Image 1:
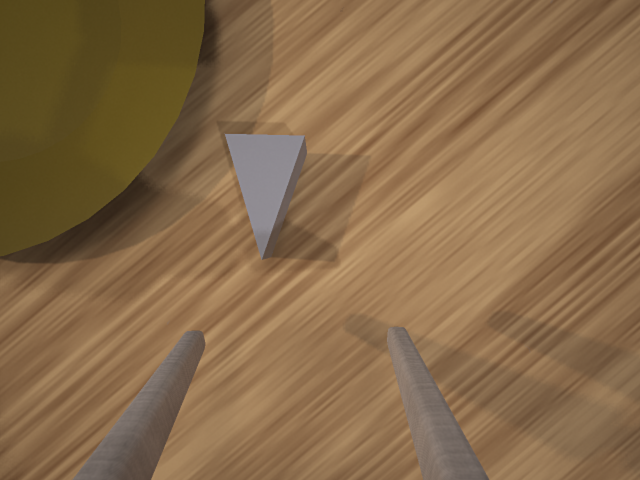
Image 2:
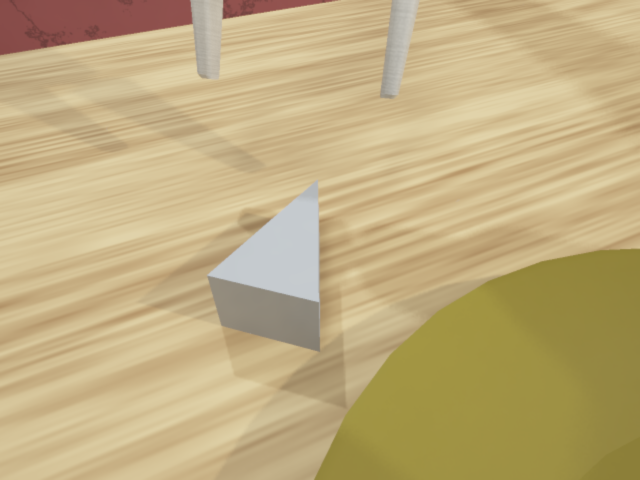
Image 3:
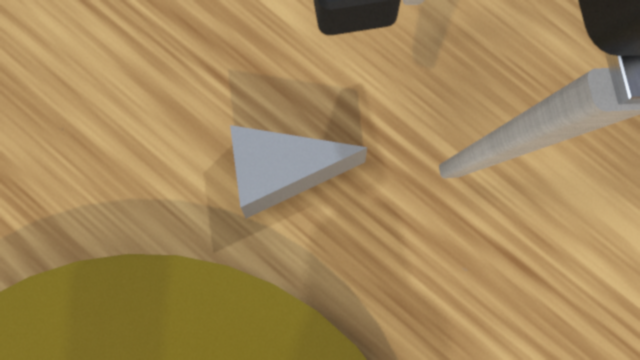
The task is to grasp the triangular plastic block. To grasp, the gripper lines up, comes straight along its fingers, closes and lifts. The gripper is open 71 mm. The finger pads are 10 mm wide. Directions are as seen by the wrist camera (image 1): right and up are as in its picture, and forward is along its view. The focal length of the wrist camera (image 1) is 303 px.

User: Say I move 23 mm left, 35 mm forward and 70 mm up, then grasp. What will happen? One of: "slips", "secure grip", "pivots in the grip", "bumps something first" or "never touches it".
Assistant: secure grip
